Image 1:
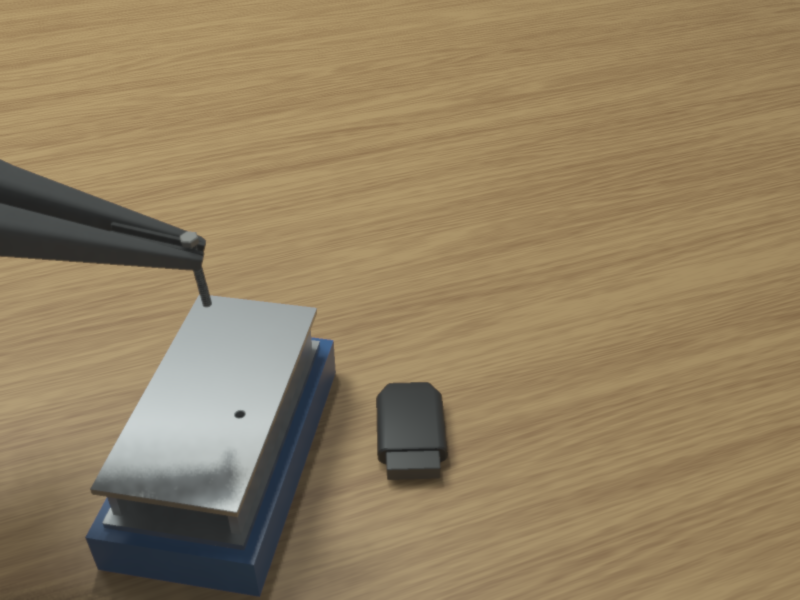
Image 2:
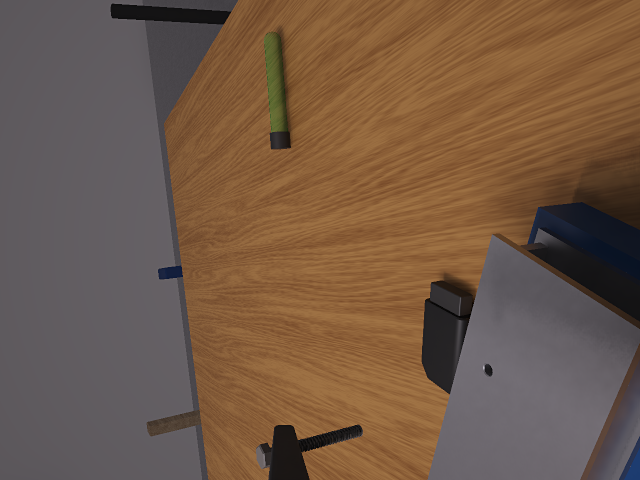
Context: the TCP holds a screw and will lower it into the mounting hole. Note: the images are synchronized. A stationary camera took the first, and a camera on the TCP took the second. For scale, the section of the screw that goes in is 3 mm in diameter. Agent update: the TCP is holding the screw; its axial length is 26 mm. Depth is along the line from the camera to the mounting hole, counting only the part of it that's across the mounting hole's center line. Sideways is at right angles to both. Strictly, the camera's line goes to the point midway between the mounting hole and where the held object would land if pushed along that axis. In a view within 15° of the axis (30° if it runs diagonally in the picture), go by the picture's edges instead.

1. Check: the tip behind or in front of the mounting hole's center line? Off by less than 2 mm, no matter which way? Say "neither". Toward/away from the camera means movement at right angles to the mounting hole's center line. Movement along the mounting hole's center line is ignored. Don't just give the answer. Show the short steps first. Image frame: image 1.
Image 1: tip at [207, 304], mounting hole at [239, 414]
Image 2: tip at [360, 430], mounting hole at [487, 370]
Let g be the gap along the axis, d the offset away from image 1's camera, and s the offset to the right in image 1
s ≈ -3.7 mm
In image 1 it looks 33.8 mm out along the axis: 0.69 g + 0.72 d + 0.01 s = 33.8
In image 2 it looks 6.0 mm across the axis (down is positive): 0.93 d - 0.37 s = 6.0
Solving: g = 43.8 mm, d = 5.0 mm
So: Behind
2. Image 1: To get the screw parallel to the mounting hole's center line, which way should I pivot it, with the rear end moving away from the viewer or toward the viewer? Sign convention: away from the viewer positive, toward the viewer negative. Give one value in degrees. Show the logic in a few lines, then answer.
If it were straight, the screw would be seen about 51° from end-on
It's seen about 48° from end-on
Its rear end leans 51 - 48 = 3° toward the viewer, so its tip points away from the viewer
So: +3
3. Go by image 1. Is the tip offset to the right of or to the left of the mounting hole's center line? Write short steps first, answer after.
Tip at [207, 304], mounting hole at [239, 414]
Gap along the axis ≈ 43.8 mm
Pushed straight in, it lands at [226, 405]
Its miss has a component of 11.5 px to the left
Scale that way ≈ 3.11 px/mm
Offset = 11.5 / 3.11 = 3.7 mm
So: Left
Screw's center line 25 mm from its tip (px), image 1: [189, 239]
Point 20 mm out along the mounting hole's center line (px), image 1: [232, 370]
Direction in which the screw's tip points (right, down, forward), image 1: [0.05, 0.73, 0.69]
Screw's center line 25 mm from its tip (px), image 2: [264, 455]
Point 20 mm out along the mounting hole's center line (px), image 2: [429, 385]
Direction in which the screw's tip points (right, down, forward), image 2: [0.88, -0.07, 0.47]
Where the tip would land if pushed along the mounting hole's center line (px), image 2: [498, 390]
